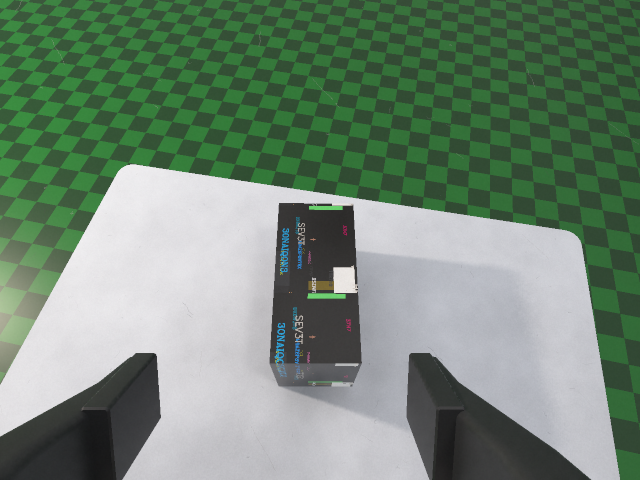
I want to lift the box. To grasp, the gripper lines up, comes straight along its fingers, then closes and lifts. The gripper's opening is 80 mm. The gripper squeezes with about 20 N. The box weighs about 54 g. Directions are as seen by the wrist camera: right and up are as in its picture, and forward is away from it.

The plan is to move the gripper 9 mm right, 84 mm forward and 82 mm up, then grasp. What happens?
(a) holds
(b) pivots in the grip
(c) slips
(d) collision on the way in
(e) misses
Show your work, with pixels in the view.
Open fingertips: (240, 174) and (391, 175)
Their height above the table: 79 mm
Way in: clear.
Between the pads: nothing. They close 26 mm to the side of it.
Answer: e
